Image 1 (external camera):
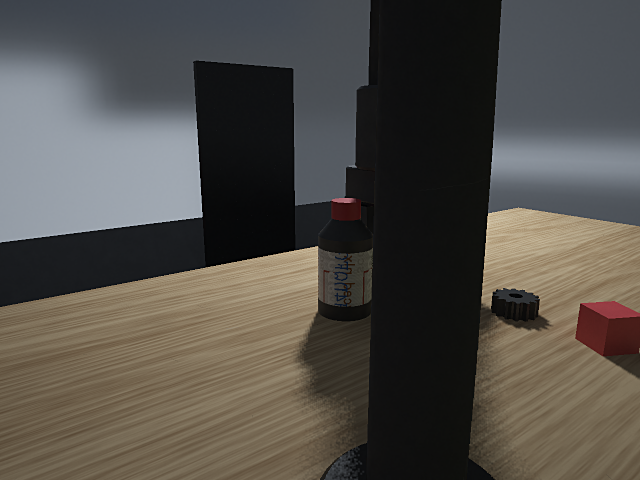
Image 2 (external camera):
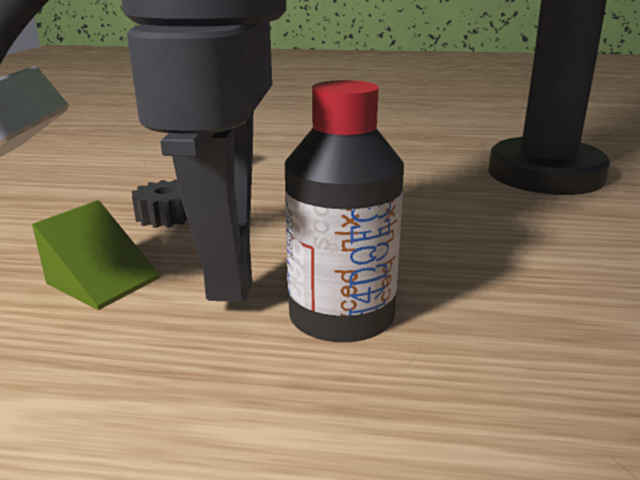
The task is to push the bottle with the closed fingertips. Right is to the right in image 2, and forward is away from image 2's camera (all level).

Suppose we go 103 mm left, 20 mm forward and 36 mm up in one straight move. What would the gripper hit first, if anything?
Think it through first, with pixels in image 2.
Path of the gripper's tip: (229, 290) to (25, 210)
Height above the table: 10 mm to 46 mm
Nothing is in the way.
Answer: Nothing
